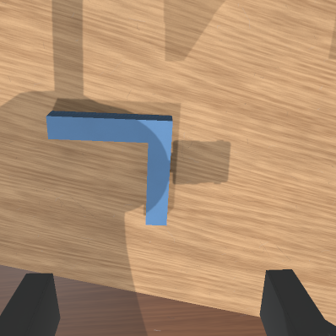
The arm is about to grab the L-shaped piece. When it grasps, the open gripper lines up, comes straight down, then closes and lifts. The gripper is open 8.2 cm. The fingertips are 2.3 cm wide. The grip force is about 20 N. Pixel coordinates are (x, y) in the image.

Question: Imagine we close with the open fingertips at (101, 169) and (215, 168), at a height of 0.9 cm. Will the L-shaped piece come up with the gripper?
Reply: Yes.
